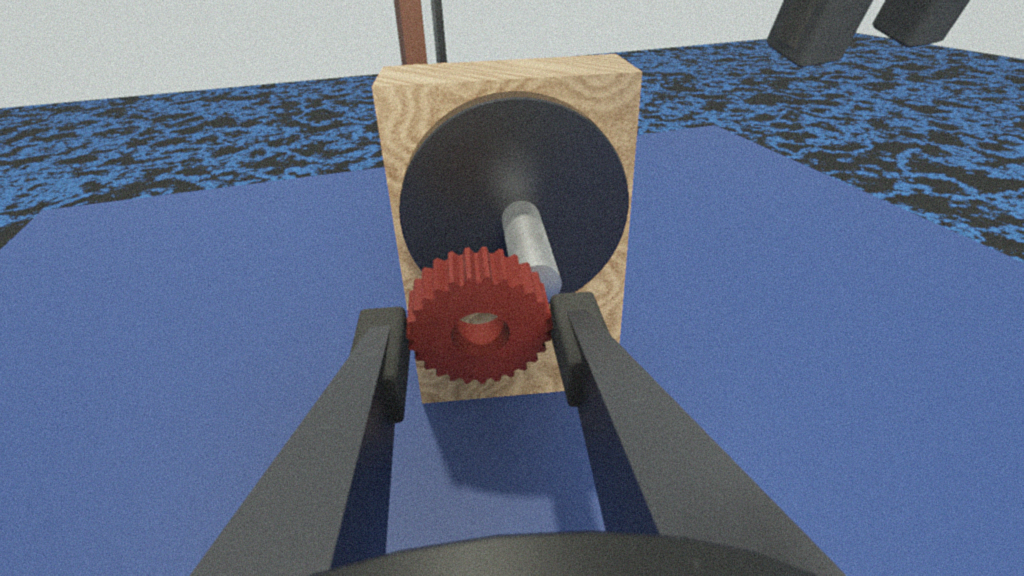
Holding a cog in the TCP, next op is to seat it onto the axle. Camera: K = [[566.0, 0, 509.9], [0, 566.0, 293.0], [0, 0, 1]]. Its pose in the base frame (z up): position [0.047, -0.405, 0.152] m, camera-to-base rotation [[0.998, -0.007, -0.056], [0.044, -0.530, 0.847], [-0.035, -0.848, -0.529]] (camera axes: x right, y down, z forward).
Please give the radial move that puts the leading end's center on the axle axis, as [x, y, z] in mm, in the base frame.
[14.0, 1.9, -1.4]

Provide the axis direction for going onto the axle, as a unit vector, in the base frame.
[-0.13, 0.99, 0.00]

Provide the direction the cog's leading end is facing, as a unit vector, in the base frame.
[-0.14, 0.98, 0.13]

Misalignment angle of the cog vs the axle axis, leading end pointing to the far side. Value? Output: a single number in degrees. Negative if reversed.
-8

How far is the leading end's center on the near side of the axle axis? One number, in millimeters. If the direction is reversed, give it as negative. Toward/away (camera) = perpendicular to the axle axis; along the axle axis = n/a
3

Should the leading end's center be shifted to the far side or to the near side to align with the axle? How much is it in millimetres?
3 mm to the far side

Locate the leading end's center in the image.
[477, 303]

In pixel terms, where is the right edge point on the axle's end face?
[561, 281]

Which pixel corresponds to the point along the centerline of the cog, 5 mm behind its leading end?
[479, 319]

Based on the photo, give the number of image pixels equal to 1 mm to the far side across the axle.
3.7

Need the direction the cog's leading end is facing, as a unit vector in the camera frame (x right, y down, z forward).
[-0.10, -0.63, 0.77]

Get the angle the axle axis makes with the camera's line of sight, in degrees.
32

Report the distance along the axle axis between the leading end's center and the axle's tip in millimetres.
8 mm

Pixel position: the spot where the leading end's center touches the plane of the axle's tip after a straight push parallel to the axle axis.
[476, 285]

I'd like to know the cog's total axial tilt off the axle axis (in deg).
8
